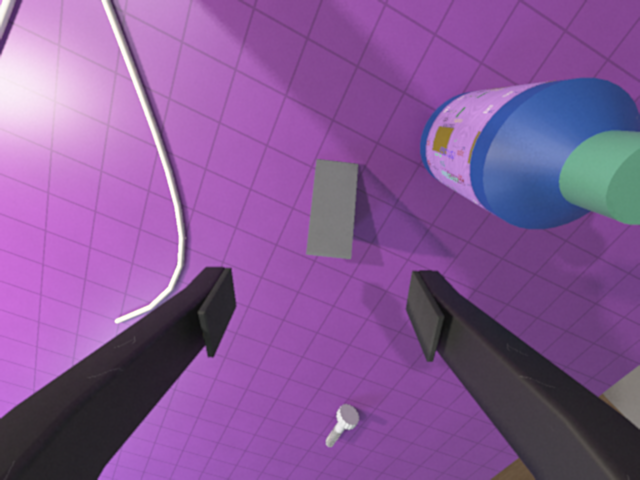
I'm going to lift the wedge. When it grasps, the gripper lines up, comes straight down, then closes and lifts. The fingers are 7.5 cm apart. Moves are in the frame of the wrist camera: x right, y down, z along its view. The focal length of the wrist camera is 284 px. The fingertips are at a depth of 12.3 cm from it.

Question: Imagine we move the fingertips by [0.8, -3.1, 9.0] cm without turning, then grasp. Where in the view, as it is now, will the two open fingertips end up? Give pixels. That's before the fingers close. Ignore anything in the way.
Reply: [281, 225] and [382, 227]

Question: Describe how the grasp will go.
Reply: It's held firmly, and lifts cleanly.
